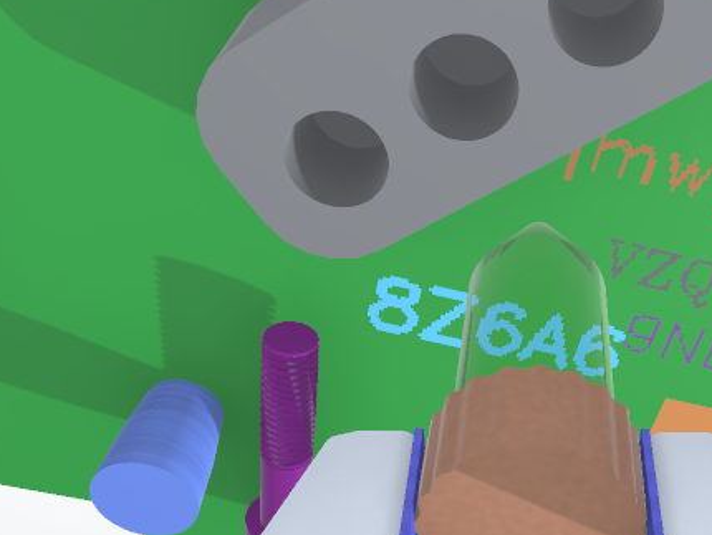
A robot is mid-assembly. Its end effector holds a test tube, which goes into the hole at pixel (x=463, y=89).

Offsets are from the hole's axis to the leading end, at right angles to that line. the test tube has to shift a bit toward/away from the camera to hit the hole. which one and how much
toward, 2.2 mm

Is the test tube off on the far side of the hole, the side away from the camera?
Yes

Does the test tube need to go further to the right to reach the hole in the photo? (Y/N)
N
